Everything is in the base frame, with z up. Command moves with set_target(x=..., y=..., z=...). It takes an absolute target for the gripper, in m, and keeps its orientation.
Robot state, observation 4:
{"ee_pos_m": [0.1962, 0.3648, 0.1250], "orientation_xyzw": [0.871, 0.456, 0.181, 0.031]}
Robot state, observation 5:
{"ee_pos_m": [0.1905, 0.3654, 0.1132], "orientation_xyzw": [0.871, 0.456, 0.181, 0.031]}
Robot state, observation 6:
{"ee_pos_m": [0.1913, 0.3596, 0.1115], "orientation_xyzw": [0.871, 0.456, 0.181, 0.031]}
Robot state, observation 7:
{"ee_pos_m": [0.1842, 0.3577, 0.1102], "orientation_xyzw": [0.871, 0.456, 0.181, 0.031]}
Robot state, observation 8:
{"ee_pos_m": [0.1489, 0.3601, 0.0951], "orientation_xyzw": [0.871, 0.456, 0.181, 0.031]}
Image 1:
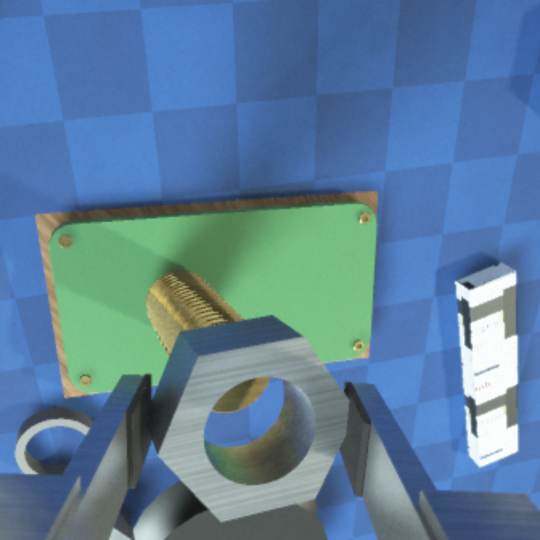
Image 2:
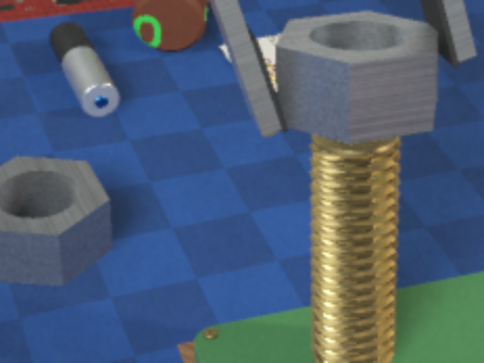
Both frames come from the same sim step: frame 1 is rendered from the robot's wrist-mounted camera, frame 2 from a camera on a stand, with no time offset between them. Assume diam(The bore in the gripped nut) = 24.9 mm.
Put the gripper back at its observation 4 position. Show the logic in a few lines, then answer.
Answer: Now at [0.1489, 0.3601, 0.0951]
Move by [0.0473, 0.0047, 0.0299]
x: 0.1489 + 0.0473 = 0.1962
y: 0.3601 + 0.0047 = 0.3648
z: 0.0951 + 0.0299 = 0.1250
Answer: set_target(x=0.1962, y=0.3648, z=0.1250)
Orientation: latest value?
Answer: [0.871, 0.456, 0.181, 0.031]
